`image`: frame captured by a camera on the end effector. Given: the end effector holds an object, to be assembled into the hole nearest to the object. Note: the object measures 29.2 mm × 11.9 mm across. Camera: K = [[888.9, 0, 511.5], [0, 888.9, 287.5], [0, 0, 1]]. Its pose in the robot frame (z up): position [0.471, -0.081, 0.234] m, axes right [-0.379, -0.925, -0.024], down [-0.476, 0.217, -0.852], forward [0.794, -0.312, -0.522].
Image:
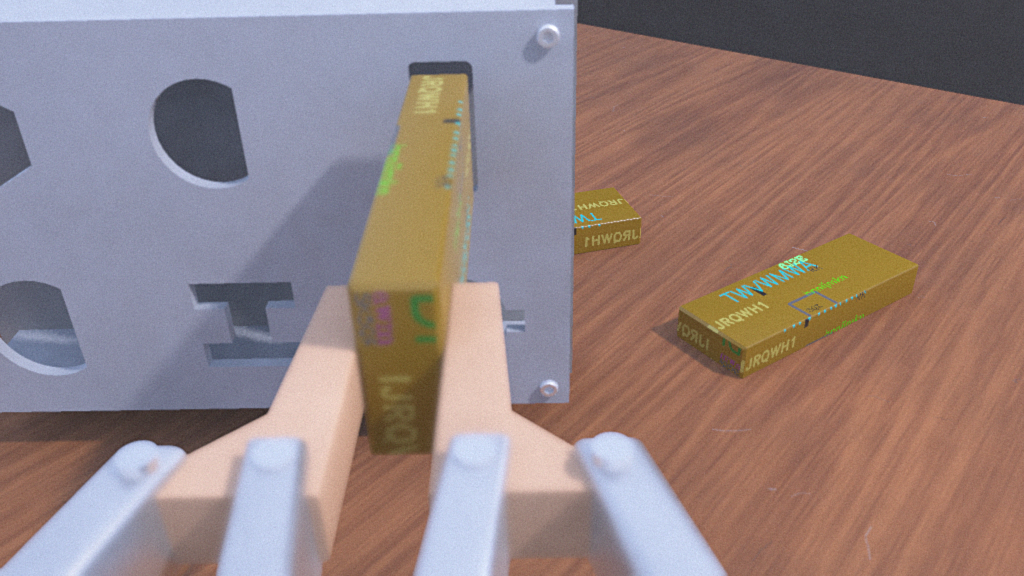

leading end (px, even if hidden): (443, 139)
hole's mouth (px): (443, 130)
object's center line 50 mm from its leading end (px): (424, 250)
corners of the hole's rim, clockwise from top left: (406, 62), (472, 60), (478, 193), (417, 194)
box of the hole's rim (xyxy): [406, 60, 478, 194]
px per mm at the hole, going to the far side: 4.2
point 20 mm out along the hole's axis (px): (437, 166)
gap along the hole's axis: 7.7 mm
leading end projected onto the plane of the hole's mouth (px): (445, 126)
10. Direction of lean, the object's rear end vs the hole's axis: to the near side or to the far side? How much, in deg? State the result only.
0 degrees
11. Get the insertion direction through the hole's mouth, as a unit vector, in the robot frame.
[0.92, -0.38, 0.00]
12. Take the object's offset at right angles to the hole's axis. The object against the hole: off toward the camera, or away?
toward the camera
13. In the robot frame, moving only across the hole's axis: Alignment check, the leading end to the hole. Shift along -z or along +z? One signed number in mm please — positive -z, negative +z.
1.0
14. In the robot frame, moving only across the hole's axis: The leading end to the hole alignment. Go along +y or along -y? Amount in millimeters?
+y, 0.5 mm
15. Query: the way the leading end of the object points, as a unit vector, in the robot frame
[0.93, -0.38, 0.00]
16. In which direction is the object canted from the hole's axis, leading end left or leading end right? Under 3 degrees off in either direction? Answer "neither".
neither
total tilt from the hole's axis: 0 degrees
